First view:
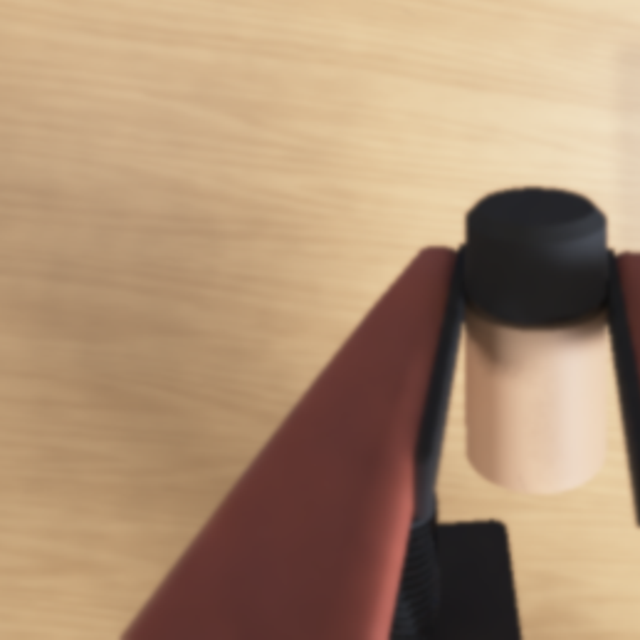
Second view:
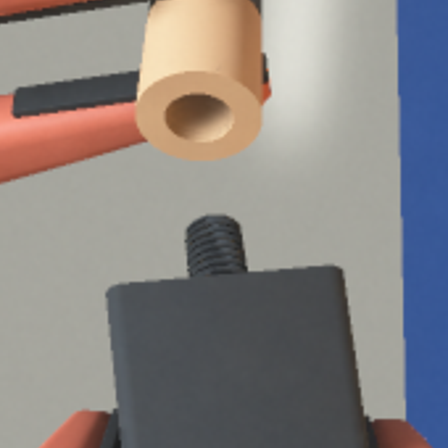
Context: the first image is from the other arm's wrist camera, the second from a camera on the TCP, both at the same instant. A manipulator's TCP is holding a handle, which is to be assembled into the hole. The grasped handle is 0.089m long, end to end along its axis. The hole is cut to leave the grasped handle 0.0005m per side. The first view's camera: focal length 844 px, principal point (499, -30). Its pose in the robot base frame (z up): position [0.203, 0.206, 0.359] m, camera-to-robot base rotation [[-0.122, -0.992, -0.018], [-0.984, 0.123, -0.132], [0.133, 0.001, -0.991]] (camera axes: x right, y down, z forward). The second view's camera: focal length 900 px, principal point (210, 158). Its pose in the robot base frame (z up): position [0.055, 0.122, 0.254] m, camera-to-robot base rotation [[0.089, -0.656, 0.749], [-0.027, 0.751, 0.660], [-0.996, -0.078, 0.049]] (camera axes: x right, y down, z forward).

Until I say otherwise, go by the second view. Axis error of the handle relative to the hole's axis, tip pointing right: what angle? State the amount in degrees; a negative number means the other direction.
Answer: -8

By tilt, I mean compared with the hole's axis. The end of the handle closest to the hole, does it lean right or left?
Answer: It leans left.

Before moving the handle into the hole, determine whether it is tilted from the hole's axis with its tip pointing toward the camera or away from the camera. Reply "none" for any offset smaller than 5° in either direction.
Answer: none

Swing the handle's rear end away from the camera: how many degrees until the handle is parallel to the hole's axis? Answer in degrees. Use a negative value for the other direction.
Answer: 1

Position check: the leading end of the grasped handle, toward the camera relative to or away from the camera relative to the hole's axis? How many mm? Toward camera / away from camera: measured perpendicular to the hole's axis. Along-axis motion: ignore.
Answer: 15.2 mm away

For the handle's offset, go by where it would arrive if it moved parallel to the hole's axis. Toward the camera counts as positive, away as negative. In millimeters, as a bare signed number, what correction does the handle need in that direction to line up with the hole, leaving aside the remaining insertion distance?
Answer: 15.2
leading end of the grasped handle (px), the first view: (405, 498)
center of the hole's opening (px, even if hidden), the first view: (535, 446)
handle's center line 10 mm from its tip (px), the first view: (406, 570)
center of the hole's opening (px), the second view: (198, 118)
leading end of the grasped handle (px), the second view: (212, 230)
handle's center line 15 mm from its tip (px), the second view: (224, 324)
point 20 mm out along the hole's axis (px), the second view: (190, 242)
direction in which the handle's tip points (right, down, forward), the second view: [-0.10, -0.74, 0.67]
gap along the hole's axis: 6.5 mm
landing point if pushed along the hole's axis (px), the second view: (214, 194)
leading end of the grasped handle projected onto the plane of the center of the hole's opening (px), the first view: (404, 445)

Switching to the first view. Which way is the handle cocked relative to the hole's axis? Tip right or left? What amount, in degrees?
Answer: 0°
